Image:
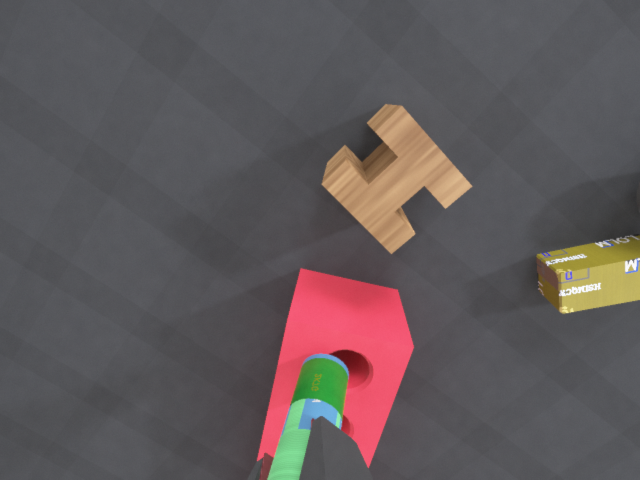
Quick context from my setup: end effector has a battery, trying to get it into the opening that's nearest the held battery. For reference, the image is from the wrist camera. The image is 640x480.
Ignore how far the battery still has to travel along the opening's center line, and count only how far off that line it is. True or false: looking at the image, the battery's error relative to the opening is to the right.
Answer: False
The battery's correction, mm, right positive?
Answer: 6.1 mm
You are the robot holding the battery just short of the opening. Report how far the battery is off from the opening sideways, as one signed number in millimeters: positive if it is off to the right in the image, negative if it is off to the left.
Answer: -6.1 mm
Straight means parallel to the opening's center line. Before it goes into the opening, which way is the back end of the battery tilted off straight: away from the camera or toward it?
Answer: The back end is tilted 5.3° away from the camera.
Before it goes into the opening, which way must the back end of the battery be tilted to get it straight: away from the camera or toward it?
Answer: The back end must be tilted 5.3° toward the camera.
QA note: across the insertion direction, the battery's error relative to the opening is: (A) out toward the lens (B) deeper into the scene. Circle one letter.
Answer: A
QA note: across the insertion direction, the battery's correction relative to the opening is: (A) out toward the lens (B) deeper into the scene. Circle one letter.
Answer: B
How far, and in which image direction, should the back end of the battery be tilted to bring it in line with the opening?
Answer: 6.9° to the right
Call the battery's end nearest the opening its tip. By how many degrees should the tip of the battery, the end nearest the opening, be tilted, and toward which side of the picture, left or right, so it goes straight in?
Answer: 6.9° to the left
